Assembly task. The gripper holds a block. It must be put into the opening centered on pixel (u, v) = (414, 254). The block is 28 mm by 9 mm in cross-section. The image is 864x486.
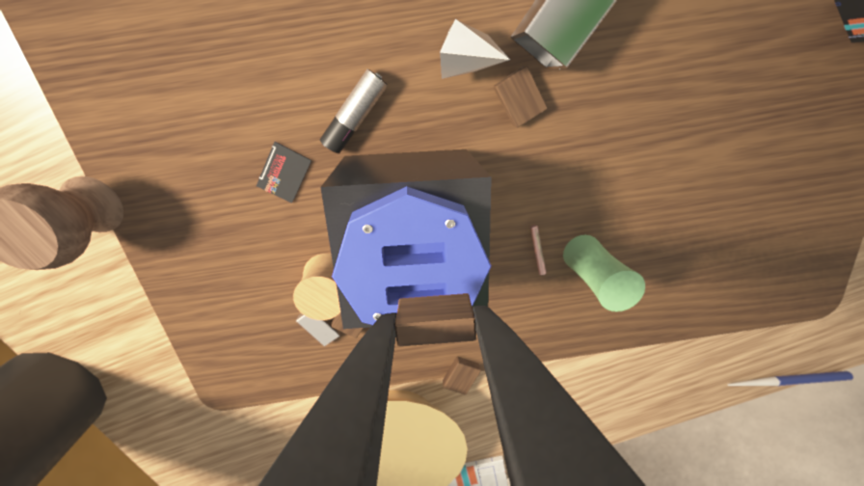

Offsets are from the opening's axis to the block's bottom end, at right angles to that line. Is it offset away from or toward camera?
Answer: Away
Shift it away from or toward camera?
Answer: Toward
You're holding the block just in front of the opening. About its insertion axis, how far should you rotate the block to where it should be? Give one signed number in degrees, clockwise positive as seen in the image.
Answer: +2°
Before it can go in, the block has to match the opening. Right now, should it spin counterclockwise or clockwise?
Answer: clockwise
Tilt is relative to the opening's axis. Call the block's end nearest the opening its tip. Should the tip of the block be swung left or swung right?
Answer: It should be swung left.
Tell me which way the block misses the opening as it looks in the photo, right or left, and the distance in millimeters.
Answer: Right, 6.4 millimeters
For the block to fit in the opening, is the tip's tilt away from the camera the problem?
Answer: Yes
